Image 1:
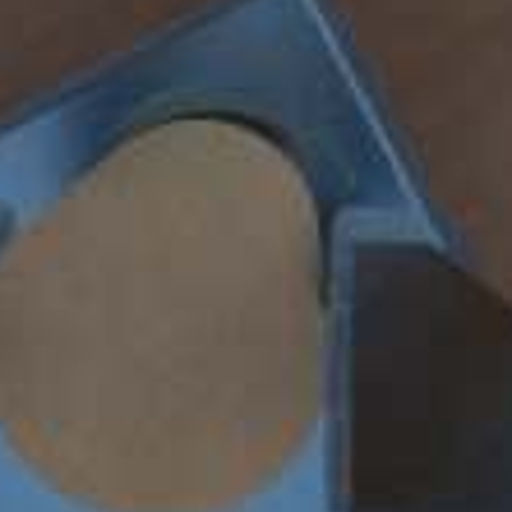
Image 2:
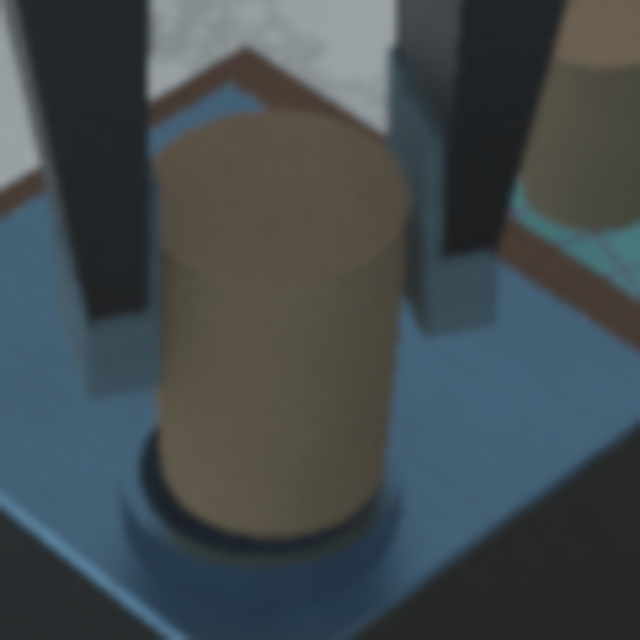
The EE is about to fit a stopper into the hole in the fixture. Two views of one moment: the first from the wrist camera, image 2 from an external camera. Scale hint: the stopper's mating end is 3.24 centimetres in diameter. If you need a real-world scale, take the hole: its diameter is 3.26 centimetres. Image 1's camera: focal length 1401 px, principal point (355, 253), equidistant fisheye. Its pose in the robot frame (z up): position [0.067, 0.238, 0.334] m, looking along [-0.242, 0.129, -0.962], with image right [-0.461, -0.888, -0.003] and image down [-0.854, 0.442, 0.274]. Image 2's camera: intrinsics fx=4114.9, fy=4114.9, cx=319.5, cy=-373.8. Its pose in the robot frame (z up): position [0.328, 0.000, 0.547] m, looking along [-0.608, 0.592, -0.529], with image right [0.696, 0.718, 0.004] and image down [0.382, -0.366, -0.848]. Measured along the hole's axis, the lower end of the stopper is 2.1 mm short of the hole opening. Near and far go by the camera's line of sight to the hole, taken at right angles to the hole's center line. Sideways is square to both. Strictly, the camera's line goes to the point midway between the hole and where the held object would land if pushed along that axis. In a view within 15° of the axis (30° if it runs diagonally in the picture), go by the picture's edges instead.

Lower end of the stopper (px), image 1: (199, 237)
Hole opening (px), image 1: (214, 237)
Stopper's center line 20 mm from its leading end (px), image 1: (179, 284)
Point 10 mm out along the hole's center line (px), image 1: (206, 259)
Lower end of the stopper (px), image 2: (274, 455)
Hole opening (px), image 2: (261, 467)
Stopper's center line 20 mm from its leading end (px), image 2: (274, 341)
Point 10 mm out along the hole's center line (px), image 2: (260, 410)
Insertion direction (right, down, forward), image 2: [0.00, 0.85, 0.53]
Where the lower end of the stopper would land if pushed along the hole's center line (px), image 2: (274, 467)
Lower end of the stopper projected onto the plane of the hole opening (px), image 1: (201, 233)
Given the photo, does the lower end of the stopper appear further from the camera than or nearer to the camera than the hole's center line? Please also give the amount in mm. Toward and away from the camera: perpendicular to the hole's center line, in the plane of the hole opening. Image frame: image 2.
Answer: 0.1 mm nearer
